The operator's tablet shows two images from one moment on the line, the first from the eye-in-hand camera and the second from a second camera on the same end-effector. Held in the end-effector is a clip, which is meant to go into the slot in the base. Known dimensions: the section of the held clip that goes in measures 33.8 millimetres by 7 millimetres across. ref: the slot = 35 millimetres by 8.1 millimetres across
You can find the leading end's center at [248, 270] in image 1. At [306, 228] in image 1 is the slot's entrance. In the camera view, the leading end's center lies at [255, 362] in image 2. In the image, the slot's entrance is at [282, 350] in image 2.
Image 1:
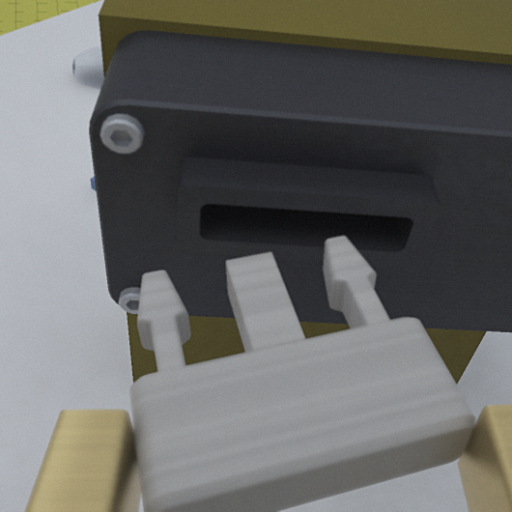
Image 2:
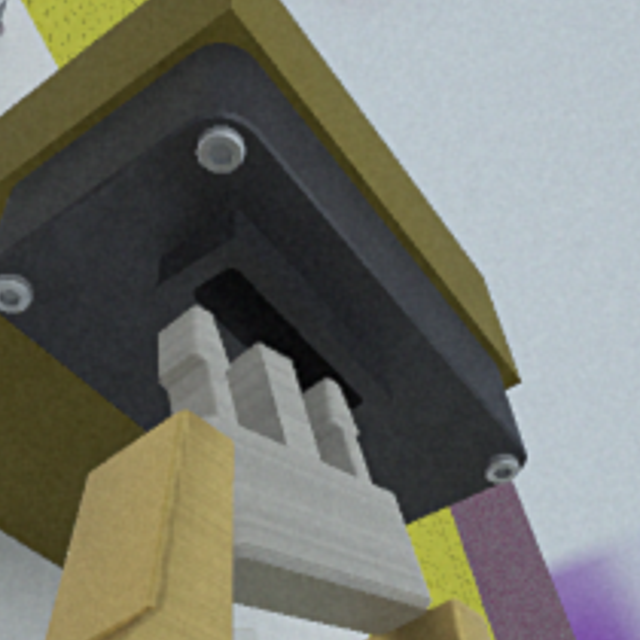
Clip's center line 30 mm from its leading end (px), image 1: [310, 453]
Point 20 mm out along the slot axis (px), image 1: [313, 326]
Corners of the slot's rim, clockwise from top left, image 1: [200, 202], [415, 217], [403, 252], [199, 239]
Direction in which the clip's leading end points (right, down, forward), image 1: [-0.28, -0.65, 0.71]
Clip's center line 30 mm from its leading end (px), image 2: [310, 570]
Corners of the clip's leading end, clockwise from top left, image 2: [155, 335], [195, 305], [340, 385], [303, 409]
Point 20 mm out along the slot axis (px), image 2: [289, 451]
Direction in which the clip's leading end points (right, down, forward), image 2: [-0.22, -0.74, 0.63]
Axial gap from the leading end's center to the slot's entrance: 11.6 mm
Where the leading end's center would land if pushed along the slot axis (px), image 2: [253, 308]
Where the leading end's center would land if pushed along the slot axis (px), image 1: [249, 218]
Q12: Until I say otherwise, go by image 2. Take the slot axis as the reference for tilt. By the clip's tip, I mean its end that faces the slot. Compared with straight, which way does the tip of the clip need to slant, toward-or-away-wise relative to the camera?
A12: Away from the camera
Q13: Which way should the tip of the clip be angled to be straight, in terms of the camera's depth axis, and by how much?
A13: Away from the camera, 10°
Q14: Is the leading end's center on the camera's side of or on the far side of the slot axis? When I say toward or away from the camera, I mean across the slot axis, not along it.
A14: Camera's side
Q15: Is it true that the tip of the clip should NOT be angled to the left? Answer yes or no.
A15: yes
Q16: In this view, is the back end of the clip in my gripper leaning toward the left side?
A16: No
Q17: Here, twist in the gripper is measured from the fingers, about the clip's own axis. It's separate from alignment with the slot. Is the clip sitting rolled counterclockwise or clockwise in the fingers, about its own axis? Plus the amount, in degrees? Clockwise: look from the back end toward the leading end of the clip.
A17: 0 degrees
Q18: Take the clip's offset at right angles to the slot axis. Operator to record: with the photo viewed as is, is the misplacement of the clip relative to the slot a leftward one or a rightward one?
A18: Leftward
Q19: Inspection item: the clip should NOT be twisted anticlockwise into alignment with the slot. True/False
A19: True
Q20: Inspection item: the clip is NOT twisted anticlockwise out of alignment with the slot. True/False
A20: False
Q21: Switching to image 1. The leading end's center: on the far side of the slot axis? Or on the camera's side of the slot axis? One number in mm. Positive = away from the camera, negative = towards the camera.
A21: -2.7
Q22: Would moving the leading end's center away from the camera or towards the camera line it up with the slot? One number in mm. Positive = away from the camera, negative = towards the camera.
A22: +2.7
